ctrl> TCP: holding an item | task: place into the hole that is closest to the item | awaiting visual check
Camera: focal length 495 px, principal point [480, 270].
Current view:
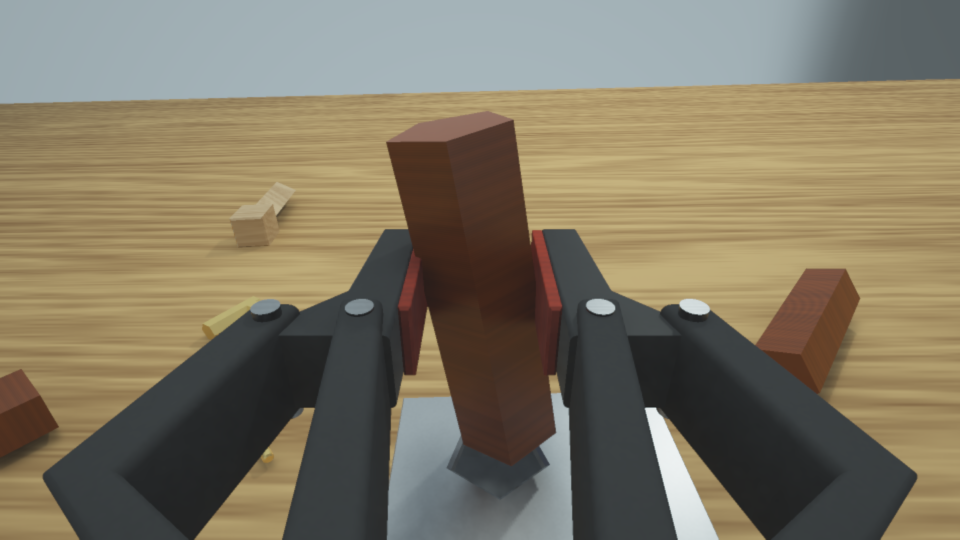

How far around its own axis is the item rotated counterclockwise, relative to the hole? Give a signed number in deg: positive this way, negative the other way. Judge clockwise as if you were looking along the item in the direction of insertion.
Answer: -0.8
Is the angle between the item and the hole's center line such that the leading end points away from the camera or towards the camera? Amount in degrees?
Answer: Towards, 1.1°
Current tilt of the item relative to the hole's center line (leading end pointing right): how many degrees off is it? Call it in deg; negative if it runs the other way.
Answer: 8.1
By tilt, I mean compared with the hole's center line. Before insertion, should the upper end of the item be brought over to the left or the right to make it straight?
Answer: right
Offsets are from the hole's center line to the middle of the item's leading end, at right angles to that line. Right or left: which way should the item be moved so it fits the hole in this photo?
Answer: left
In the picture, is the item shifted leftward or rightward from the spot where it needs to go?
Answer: It's shifted rightward.
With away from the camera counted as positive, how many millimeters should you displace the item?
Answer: -1 mm
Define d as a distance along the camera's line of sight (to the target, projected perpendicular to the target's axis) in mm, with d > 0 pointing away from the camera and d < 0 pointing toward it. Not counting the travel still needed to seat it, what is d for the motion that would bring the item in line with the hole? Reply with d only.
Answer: -1
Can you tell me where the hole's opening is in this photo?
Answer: [497, 452]
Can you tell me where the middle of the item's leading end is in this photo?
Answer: [508, 427]
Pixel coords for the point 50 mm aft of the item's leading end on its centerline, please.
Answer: [475, 256]
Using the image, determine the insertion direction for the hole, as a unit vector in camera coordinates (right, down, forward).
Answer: [0.03, 0.88, 0.48]
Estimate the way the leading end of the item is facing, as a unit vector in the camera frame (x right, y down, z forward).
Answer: [0.17, 0.88, 0.45]
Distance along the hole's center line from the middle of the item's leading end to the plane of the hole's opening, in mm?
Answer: 8 mm
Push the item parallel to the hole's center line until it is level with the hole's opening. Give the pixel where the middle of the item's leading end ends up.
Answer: [508, 449]
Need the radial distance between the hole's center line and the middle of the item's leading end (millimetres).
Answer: 3 mm
